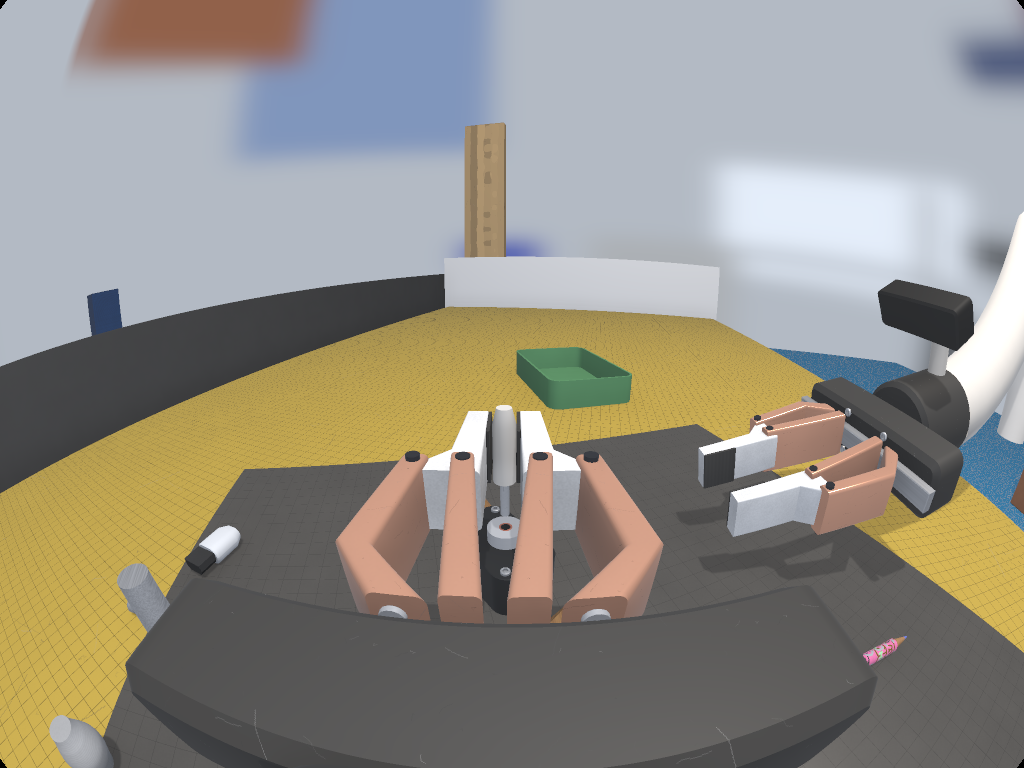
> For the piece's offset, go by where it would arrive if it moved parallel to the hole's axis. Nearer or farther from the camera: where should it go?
farther
